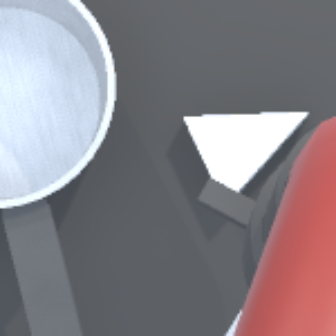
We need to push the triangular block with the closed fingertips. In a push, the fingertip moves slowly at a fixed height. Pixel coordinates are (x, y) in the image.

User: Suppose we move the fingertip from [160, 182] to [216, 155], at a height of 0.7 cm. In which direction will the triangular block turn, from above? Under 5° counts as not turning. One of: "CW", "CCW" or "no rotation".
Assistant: no rotation
